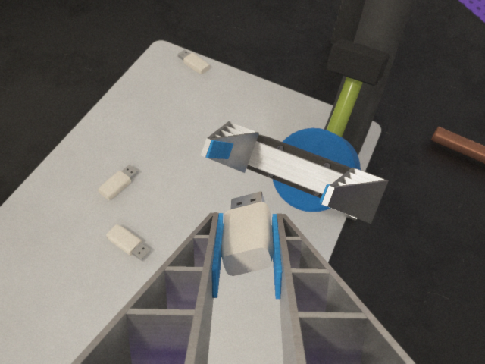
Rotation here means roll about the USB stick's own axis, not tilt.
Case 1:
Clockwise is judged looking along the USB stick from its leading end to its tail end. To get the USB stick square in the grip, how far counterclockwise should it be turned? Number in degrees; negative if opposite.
17
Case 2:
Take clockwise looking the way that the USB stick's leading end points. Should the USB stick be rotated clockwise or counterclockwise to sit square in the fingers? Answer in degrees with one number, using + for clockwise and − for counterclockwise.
17
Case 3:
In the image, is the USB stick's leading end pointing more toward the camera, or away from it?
away
